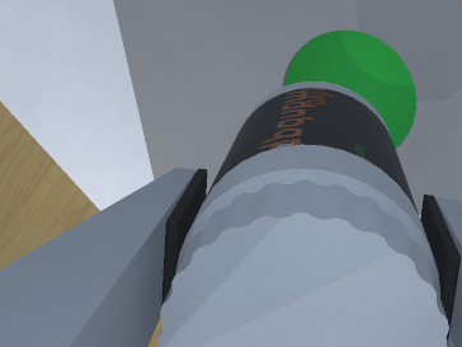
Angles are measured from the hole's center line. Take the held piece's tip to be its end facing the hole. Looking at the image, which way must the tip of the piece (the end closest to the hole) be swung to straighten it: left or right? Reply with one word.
right
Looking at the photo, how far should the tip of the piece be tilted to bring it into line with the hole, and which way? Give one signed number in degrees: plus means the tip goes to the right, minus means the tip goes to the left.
16.4°
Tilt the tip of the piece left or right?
Right
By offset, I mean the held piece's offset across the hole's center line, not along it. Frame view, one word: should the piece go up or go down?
up
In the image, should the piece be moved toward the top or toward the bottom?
Top
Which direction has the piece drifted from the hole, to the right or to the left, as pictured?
It has drifted to the left.
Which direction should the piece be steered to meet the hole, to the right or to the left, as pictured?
It should be steered to the right.
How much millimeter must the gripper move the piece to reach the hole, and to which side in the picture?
1.1 mm to the right
